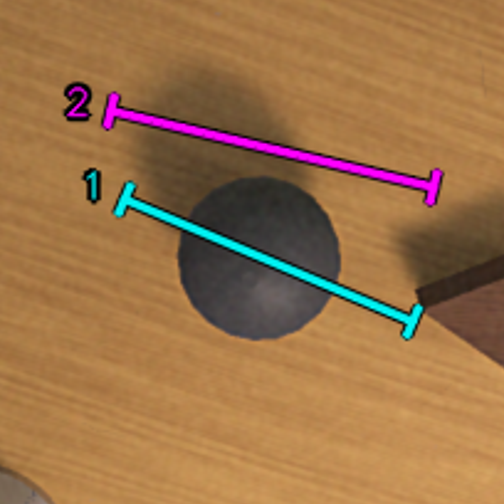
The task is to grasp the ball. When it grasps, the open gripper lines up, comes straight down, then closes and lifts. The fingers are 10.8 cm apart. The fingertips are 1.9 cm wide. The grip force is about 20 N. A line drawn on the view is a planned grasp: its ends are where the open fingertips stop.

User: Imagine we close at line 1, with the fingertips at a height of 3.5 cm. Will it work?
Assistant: Yes.
